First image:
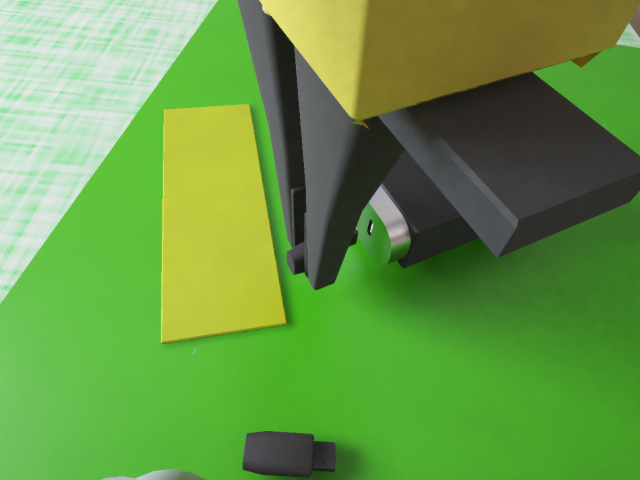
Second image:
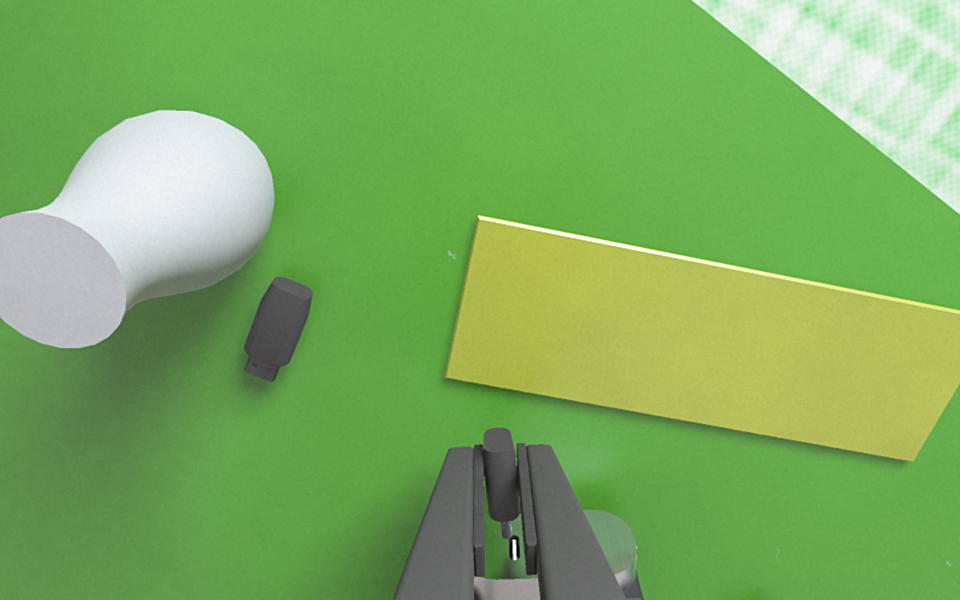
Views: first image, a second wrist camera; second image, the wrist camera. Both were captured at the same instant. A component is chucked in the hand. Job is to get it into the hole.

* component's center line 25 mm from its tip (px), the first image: (297, 260)

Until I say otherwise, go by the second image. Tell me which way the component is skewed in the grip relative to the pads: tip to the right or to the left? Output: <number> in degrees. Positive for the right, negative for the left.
3
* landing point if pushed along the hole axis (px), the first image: (372, 230)

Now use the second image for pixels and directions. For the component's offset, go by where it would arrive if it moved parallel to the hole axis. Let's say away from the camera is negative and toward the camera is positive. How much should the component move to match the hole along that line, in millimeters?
-0.7 mm

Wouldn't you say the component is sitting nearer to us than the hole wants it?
Yes

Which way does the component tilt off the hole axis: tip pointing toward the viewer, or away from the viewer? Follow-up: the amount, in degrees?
toward, 1°
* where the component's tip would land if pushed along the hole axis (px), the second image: (507, 549)
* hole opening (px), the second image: (514, 547)

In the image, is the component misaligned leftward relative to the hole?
Yes

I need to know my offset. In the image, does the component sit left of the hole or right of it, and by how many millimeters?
Left of it, 1.8 mm
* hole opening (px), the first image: (370, 227)
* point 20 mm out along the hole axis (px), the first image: (324, 244)
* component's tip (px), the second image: (506, 527)

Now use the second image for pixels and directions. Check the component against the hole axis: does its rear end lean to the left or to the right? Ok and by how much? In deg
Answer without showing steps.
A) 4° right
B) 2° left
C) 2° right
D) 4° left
B

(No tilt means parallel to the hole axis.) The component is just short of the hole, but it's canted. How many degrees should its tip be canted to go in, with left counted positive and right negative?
+2°
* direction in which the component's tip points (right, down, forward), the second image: [0.09, 0.91, 0.39]
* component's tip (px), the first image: (356, 236)
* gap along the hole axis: 7.5 mm
